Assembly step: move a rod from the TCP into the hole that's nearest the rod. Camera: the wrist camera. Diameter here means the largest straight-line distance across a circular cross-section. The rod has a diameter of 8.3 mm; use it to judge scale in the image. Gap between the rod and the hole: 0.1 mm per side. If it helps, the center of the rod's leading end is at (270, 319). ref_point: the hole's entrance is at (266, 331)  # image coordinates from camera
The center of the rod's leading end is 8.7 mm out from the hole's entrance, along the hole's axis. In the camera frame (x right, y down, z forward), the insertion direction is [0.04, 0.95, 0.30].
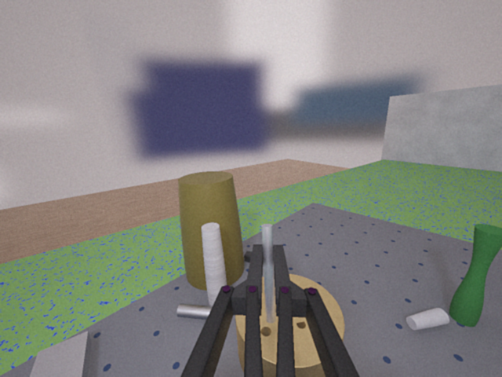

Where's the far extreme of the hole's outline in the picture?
(266, 326)
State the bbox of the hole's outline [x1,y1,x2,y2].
[260, 326, 271, 336]
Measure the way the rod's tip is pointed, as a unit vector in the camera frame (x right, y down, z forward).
[0.05, 0.99, 0.12]
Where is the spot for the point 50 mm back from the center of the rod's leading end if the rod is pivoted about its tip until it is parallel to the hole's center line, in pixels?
(269, 267)
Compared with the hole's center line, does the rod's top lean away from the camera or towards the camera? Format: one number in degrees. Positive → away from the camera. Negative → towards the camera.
10.2
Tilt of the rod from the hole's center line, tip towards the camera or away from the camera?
Towards
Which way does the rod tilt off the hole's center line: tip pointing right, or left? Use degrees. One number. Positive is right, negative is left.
1.1
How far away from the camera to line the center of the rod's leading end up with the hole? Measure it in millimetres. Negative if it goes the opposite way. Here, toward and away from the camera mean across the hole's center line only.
-3
